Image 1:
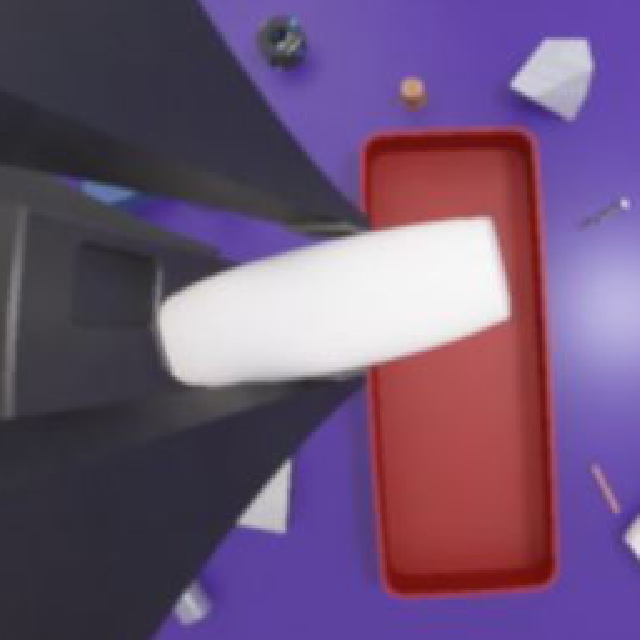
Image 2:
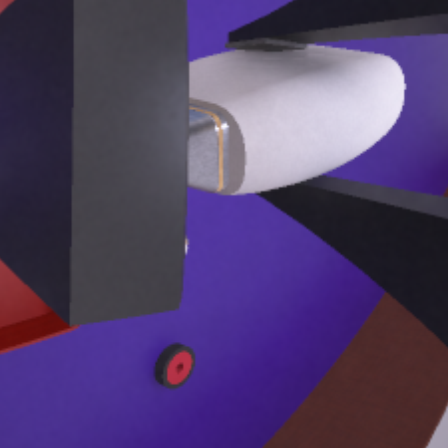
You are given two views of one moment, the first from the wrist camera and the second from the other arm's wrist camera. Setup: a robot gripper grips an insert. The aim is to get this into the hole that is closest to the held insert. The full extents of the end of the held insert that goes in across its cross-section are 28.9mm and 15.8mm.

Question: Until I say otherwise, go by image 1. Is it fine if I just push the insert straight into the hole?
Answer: No. Tilt the insert's rear end 15° toward the bottom of the picture and 4° nearer to the camera, pivoting on its tip. Twist it 13° clockwise, as seen from its rear end. Move the insert 9.9 mm toward the top of the picture and 4.2 mm nearer to the camera. Then slide it straight in.
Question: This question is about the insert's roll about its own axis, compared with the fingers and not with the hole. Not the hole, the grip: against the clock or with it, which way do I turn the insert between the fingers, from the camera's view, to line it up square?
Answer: with
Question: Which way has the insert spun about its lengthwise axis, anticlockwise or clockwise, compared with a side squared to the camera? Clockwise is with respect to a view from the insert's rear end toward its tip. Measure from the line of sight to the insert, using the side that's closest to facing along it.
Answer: Anticlockwise
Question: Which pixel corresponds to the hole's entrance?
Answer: (120, 288)
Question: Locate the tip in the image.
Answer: (182, 336)
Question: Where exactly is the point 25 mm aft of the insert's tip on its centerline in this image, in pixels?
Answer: (279, 313)
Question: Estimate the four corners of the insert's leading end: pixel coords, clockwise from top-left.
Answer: (150, 318), (197, 303), (210, 351), (165, 373)
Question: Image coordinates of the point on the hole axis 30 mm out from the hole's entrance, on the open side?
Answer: (224, 293)
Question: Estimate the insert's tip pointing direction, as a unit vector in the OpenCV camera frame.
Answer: [-0.97, 0.21, 0.09]
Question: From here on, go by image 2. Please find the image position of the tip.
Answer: (152, 145)
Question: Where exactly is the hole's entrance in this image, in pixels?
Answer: (87, 91)
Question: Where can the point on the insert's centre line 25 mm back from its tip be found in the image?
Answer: (239, 117)
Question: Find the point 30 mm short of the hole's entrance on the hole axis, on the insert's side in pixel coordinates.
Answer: (219, 98)
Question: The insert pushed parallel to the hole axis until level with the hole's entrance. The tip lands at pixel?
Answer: (77, 145)
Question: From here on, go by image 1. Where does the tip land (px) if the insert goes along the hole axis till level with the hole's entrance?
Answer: (128, 331)
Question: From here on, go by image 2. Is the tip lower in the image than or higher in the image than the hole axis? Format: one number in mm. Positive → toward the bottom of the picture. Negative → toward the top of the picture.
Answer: 9.9
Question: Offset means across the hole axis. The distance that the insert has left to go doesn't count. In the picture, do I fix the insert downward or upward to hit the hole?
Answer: Fix it upward in the picture.
